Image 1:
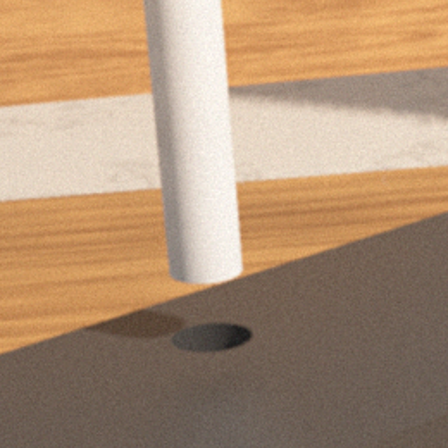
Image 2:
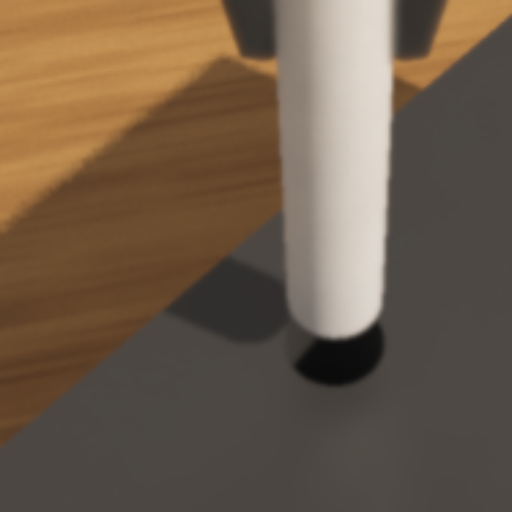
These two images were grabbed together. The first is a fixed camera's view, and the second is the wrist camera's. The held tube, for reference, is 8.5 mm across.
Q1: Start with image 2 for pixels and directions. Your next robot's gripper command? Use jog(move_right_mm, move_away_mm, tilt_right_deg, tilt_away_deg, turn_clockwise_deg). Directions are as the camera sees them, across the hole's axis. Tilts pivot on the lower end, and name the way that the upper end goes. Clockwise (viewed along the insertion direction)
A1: jog(0.0, 0.2, 0, 0, 0)
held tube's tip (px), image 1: (205, 271)
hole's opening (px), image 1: (211, 337)
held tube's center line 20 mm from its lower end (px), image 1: (191, 105)
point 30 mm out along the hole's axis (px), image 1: (190, 90)
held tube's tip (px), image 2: (334, 297)
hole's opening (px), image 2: (334, 342)
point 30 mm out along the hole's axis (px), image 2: (334, 150)
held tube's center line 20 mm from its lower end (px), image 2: (334, 164)
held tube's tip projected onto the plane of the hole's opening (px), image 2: (334, 344)
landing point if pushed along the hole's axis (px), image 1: (211, 337)
